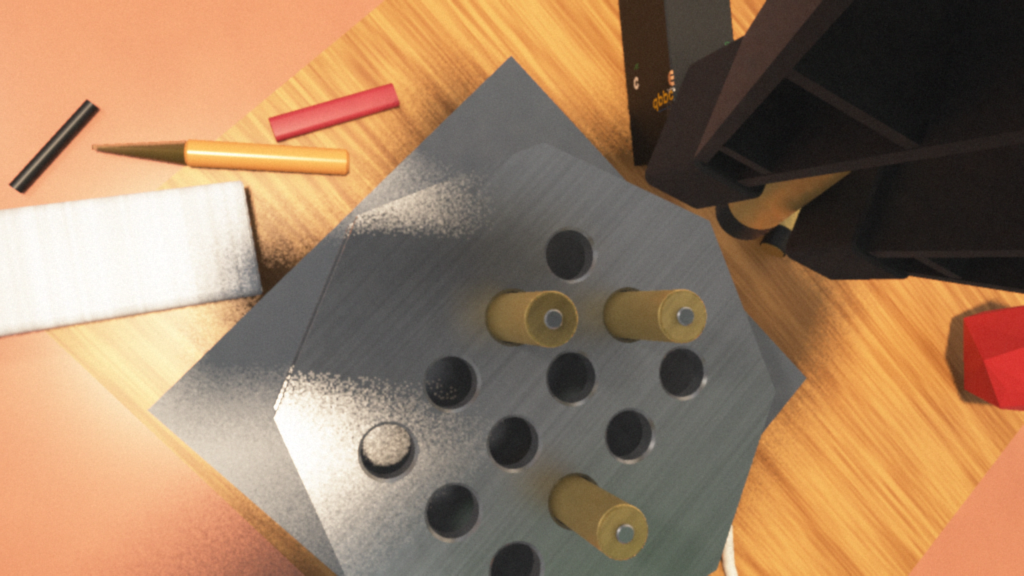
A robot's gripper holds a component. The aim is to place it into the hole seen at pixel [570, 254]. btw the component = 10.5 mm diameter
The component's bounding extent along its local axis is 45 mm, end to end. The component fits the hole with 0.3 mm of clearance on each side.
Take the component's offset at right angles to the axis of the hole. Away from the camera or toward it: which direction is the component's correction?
Toward the camera.
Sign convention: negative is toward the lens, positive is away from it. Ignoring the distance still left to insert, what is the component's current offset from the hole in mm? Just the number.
16.7
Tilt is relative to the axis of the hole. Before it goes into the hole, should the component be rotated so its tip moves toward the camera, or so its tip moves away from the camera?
It should be rotated so its tip moves toward the camera.
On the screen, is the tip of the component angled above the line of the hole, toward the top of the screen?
No
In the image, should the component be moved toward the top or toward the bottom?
Bottom
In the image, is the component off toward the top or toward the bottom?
Top
